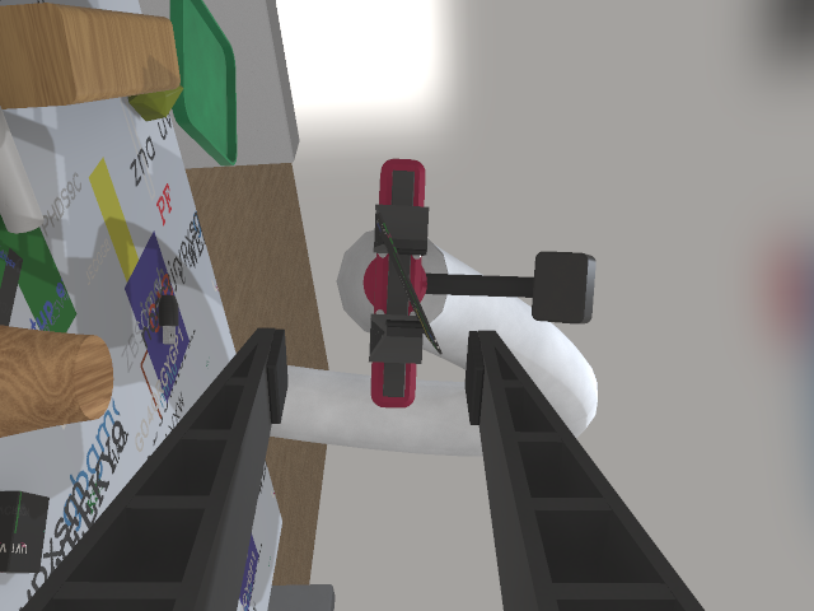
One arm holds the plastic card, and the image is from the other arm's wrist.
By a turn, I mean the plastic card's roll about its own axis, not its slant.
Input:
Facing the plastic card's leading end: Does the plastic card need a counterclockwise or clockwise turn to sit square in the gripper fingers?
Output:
clockwise
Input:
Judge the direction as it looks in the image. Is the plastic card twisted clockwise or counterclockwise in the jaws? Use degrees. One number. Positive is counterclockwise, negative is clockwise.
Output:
26.4
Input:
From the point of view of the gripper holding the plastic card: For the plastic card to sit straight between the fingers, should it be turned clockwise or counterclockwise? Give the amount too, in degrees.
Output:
counterclockwise, 26.4°
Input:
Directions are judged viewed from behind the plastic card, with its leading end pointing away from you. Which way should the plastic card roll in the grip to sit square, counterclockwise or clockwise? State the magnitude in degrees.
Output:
counterclockwise, 26.4°
